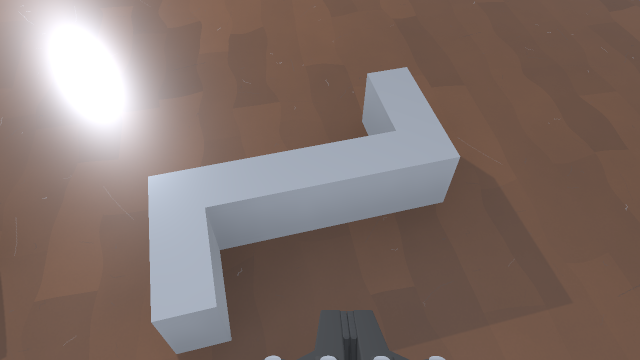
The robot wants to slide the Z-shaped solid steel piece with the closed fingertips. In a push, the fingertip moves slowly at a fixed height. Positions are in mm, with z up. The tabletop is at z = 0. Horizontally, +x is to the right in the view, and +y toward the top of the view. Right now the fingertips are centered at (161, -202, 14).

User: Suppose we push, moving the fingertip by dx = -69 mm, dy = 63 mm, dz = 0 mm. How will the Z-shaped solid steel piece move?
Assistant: It slides, and turns clockwise by about 35° (seen from above).
